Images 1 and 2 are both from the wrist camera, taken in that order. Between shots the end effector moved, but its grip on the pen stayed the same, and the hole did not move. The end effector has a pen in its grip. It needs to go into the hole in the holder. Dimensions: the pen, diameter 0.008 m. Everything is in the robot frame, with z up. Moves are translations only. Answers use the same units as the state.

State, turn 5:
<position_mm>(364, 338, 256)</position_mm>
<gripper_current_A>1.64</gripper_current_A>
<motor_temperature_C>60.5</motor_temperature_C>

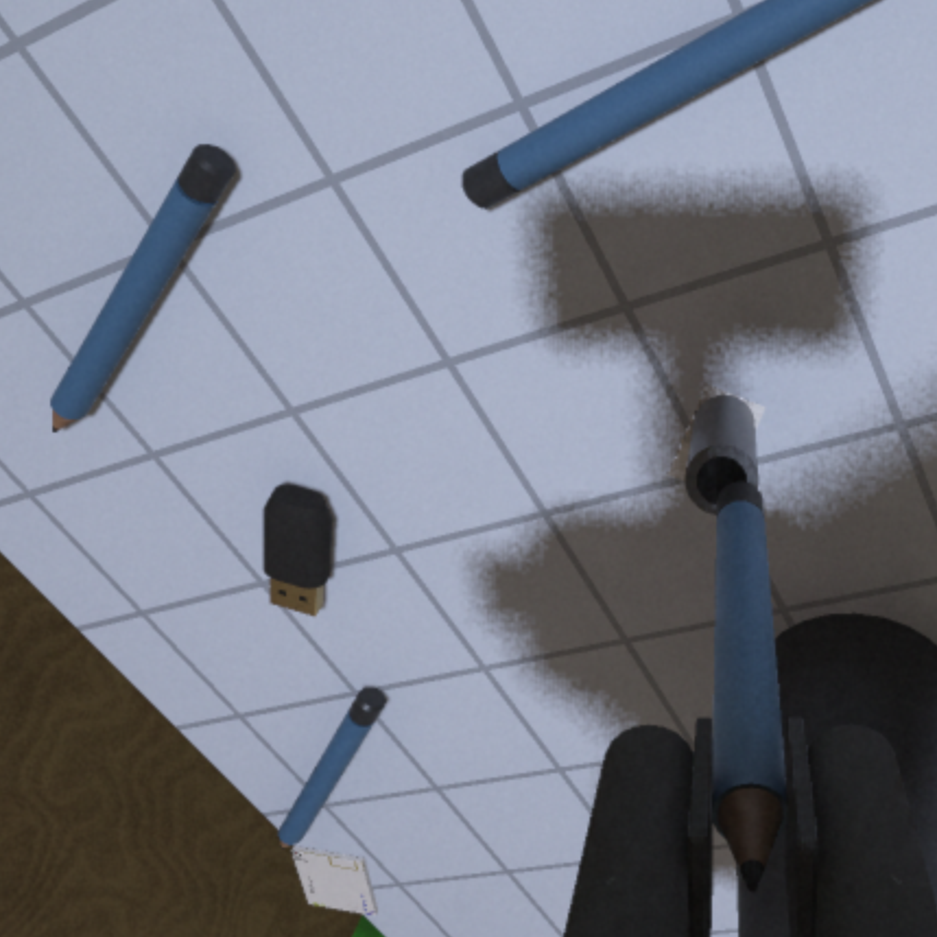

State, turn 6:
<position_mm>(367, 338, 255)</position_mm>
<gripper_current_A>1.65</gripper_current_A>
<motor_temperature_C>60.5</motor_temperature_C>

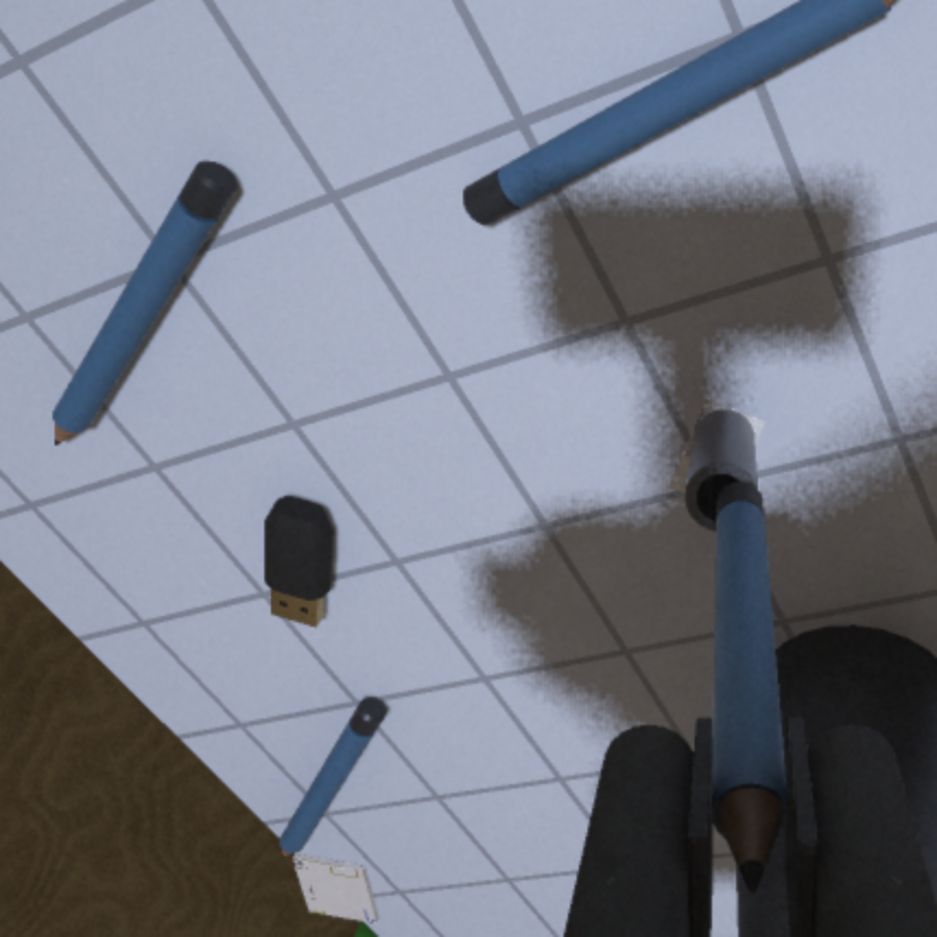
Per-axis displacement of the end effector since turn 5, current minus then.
(3, 0, -1)

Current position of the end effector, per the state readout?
(367, 338, 255)
